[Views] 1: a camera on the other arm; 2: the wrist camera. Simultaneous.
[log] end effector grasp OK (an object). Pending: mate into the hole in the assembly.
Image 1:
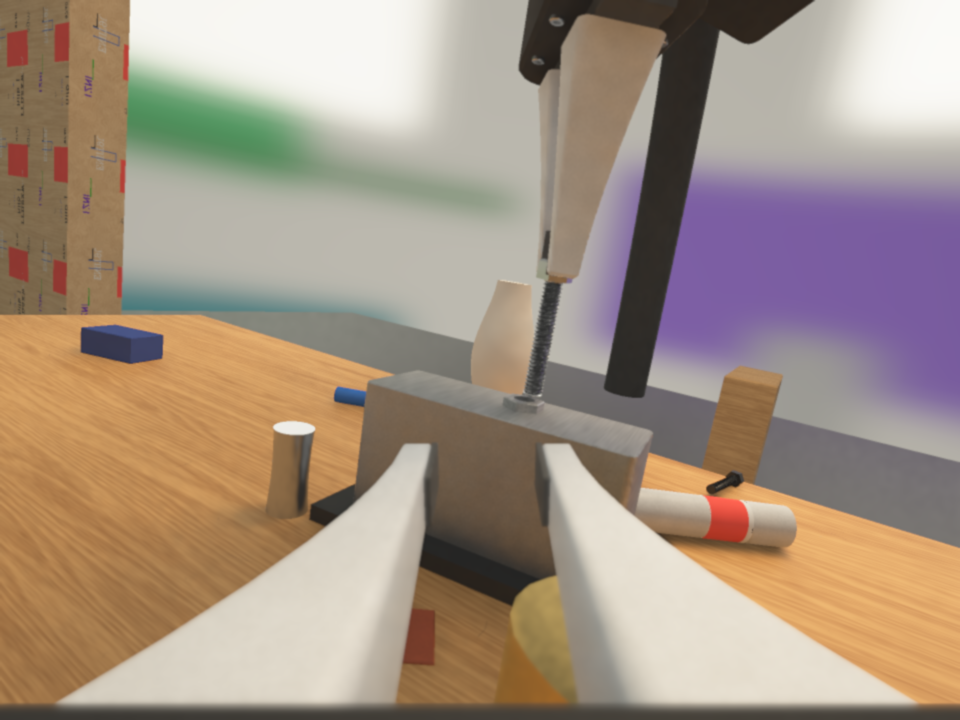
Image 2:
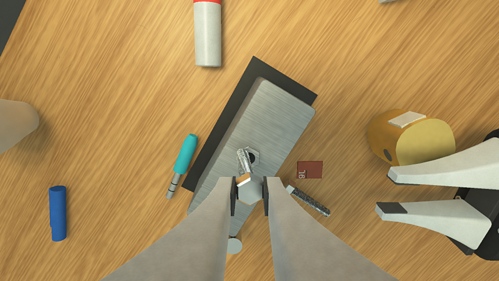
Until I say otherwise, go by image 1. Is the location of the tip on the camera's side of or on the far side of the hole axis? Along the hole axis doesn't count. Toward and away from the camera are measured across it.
far side
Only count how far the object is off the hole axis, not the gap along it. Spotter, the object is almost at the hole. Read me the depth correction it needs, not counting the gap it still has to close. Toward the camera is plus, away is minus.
+5.1 mm
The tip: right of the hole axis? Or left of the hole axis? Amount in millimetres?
2.8 mm right
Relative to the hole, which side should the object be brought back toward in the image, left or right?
Left
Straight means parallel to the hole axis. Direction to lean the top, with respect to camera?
Away from the camera.
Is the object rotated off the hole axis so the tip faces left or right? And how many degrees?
1° left
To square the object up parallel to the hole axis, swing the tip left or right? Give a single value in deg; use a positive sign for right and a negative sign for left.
1
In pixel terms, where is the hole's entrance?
[524, 398]
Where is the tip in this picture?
[532, 394]
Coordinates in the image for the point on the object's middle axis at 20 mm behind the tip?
[541, 347]
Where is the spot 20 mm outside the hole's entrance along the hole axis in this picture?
[532, 350]
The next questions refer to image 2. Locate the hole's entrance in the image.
[248, 158]
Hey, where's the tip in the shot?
[242, 153]
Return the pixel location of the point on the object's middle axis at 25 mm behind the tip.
[245, 168]
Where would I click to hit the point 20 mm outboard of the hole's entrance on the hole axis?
[249, 169]
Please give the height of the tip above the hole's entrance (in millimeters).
1.4
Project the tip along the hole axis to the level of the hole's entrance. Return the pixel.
[242, 153]
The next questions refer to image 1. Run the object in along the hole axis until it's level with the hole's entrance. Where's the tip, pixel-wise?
[531, 397]
